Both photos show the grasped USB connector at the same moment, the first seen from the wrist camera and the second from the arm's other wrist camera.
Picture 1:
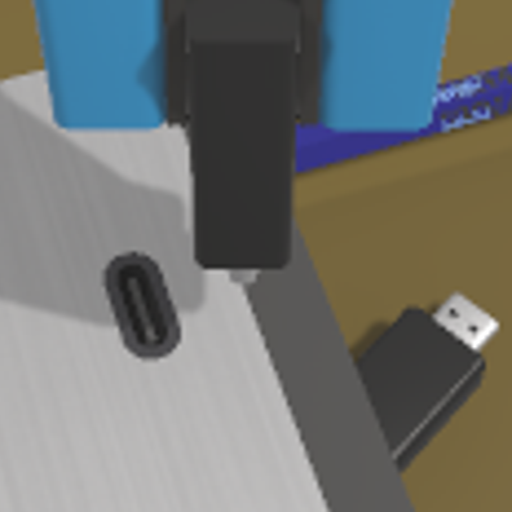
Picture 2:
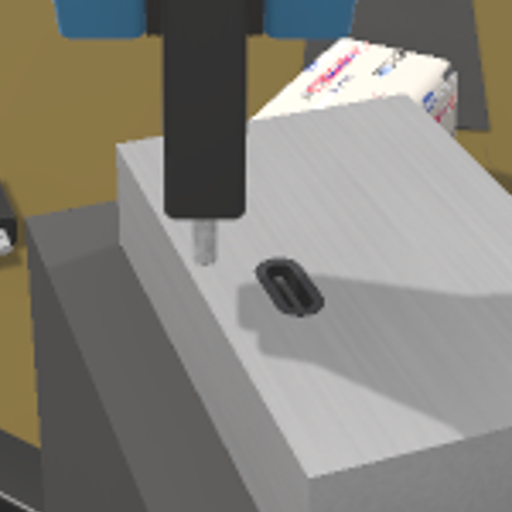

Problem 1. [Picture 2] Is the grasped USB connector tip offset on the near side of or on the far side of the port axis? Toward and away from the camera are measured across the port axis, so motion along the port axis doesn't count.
near side

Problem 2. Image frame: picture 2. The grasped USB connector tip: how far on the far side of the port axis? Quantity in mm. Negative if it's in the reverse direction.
-2.4

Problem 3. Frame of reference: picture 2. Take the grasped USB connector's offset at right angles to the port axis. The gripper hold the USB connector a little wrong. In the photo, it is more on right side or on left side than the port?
Left side

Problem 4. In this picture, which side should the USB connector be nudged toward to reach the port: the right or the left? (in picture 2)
It should be nudged toward the right.

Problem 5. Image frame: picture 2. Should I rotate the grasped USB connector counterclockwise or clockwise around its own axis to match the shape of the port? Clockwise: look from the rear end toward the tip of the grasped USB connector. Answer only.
counterclockwise
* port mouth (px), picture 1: [141, 305]
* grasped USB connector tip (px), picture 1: [242, 245]
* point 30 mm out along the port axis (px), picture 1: [132, 114]
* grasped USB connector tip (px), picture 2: [204, 244]
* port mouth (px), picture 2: [289, 286]
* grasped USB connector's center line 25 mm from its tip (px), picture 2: [204, 26]
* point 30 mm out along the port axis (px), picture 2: [290, 31]
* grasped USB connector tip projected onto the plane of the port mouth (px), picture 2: [205, 299]
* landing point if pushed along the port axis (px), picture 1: [241, 284]

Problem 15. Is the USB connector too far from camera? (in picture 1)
Yes

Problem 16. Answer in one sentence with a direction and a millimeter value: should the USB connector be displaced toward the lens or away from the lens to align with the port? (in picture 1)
It should be displaced 2.0 mm toward the lens.
